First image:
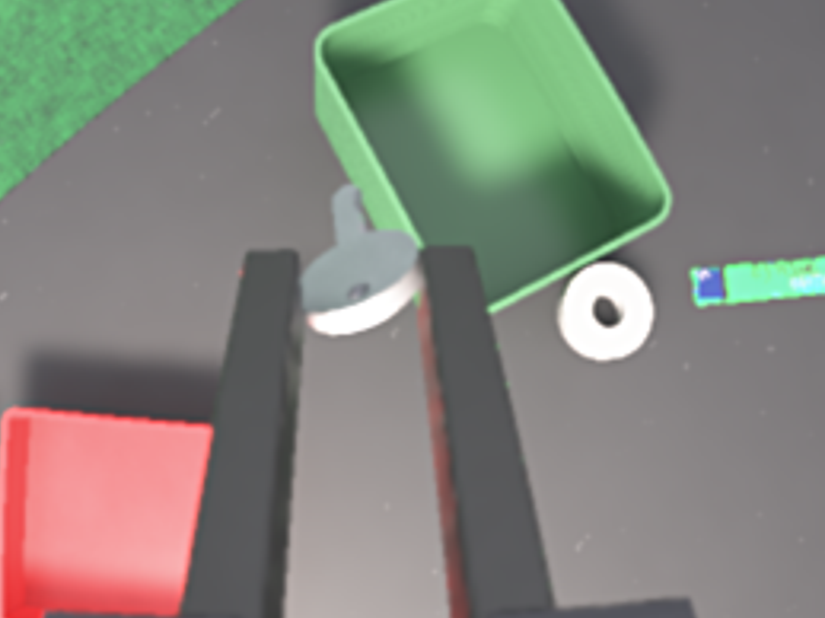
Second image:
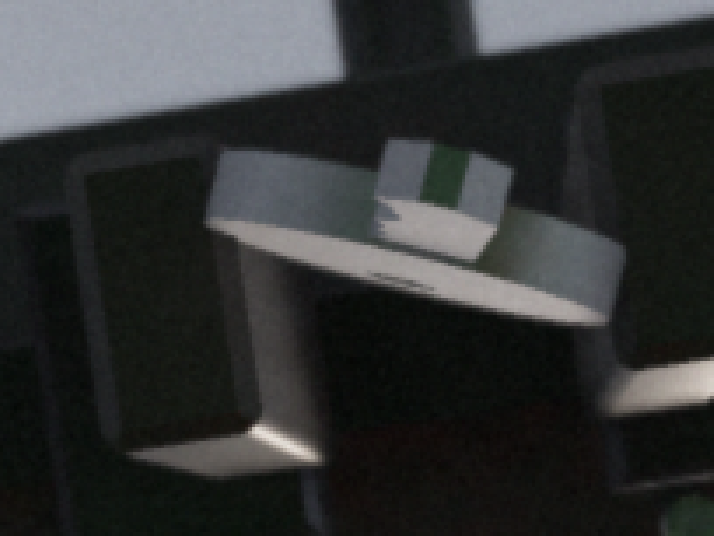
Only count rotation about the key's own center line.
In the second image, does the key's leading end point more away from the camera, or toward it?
toward
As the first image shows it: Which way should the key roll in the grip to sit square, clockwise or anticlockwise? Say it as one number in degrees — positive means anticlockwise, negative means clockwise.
-23.1
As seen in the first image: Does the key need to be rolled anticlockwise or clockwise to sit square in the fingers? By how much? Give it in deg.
clockwise, 23.1°
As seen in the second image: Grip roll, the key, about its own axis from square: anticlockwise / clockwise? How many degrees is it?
clockwise, 23.1°
